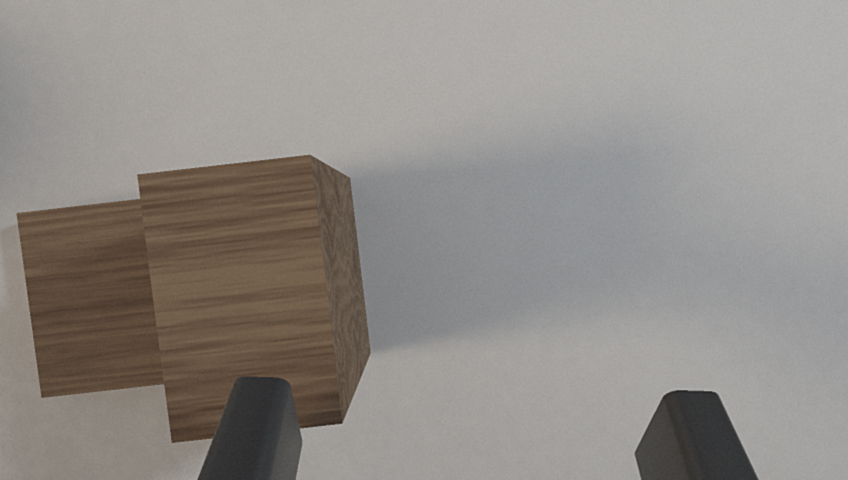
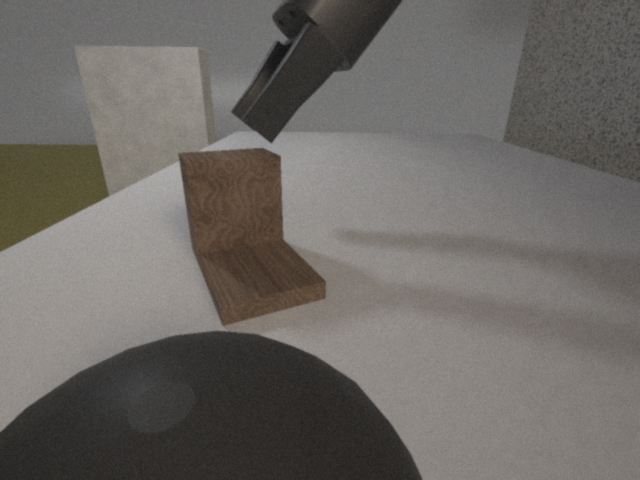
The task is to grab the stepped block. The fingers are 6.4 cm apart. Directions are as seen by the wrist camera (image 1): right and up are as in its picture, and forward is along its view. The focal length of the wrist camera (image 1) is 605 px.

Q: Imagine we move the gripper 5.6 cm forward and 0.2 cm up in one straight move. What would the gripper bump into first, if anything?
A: The stepped block

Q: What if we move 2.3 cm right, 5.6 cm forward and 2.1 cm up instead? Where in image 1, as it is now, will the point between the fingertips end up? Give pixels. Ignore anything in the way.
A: (540, 285)

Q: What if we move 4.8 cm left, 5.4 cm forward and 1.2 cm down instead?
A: (278, 405)

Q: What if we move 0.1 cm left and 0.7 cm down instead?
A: (464, 458)

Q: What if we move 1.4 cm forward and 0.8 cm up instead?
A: (466, 361)

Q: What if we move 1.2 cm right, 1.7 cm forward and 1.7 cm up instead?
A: (525, 317)

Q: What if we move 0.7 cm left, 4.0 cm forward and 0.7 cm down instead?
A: (432, 400)

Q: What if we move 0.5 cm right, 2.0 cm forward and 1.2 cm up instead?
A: (487, 337)
